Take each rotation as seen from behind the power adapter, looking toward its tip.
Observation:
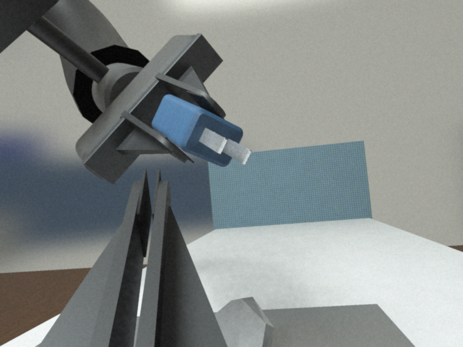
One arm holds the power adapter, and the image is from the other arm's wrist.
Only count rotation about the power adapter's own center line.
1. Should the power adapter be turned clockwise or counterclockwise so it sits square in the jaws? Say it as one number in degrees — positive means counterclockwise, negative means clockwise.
18
